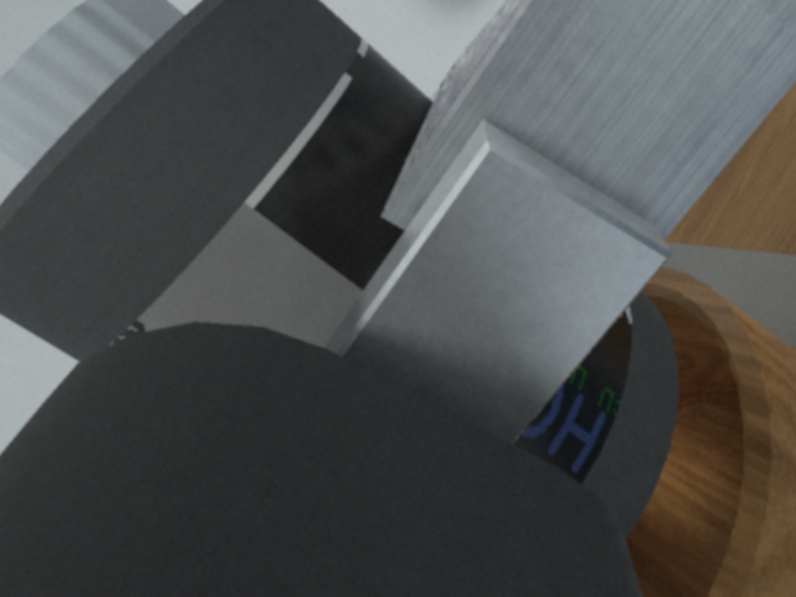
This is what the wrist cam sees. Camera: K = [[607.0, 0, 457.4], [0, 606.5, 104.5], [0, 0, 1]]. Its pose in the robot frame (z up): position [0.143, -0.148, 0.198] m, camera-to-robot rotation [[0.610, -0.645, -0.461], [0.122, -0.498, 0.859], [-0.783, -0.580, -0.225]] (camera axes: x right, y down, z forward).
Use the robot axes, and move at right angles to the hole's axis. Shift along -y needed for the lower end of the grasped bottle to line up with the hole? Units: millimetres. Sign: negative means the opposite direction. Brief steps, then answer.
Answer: Move toward the bottom of the picture ≈ 1.8 mm, along [-0.65, -0.76, 0.00]
Move to the far side ≈ -2.7 mm, along [-0.76, 0.65, 0.00]
y: 1.8 × -0.76 + -2.7 × 0.65 = -3.1 mm
=> 3.1
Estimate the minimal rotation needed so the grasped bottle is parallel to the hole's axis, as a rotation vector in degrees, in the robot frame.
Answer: [0, -7, 0]
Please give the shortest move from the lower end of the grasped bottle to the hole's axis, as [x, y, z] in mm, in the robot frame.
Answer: [0.9, -3.1, 0.0]
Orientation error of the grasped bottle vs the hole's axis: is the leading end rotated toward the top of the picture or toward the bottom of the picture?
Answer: Down
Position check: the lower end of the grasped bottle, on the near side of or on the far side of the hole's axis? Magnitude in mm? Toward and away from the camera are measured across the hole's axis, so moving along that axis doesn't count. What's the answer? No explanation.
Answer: Far side, 2.7 mm
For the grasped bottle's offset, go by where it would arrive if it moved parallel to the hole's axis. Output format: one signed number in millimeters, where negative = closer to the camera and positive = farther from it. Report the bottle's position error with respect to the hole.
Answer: 2.7
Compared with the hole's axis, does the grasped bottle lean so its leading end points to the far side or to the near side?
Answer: Far side
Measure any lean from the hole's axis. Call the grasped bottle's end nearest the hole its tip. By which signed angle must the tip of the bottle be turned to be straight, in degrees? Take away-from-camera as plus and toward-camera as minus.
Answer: -5°
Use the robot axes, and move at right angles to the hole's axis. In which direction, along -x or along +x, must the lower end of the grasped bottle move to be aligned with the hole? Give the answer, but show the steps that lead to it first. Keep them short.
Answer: Move toward the bottom of the picture ≈ 1.8 mm, along [-0.65, -0.76, 0.00]
Move to the far side ≈ -2.7 mm, along [-0.76, 0.65, 0.00]
x: 1.8 × -0.65 + -2.7 × -0.76 = 0.9 mm
=> +x
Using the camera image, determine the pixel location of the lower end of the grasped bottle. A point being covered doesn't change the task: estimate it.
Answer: [545, 417]
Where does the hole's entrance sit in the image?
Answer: [582, 451]
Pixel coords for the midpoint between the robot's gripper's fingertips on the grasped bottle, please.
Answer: [369, 225]
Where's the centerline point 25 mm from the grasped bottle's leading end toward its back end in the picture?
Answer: [460, 353]
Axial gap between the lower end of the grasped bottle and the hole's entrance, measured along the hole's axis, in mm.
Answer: 9.4 mm
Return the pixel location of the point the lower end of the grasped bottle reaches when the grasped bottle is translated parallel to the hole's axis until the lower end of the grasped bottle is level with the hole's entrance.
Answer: [579, 438]
